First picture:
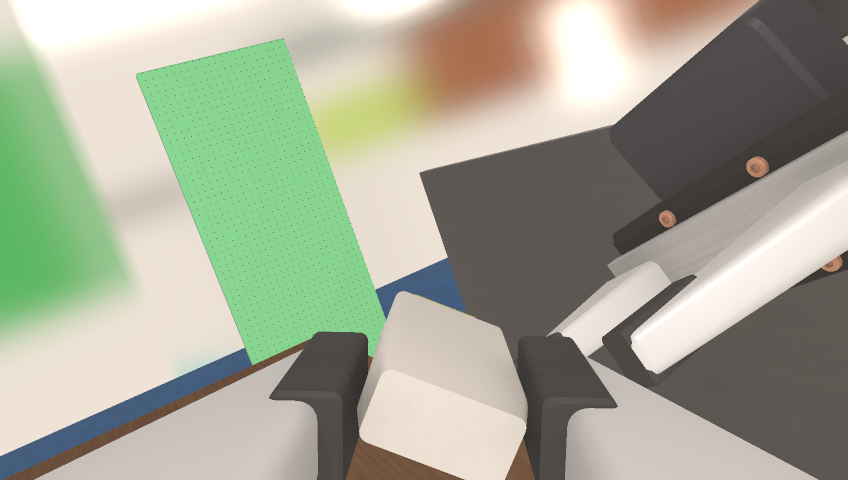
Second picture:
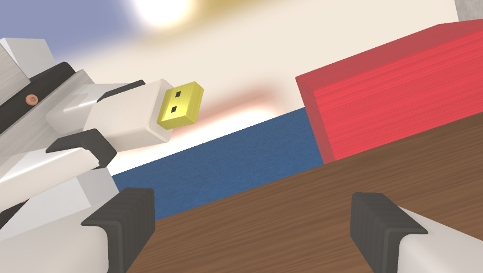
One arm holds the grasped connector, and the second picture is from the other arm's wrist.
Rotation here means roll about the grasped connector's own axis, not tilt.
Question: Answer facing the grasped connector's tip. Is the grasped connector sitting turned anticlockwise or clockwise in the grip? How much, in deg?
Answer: anticlockwise, 21 deg

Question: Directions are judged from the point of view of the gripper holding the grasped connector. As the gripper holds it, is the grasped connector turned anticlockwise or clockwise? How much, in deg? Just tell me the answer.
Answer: clockwise, 21 deg

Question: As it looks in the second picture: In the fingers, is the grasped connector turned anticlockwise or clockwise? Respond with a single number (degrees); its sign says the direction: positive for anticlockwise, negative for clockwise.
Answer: 21

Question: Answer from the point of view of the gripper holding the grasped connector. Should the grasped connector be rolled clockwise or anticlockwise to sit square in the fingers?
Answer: anticlockwise
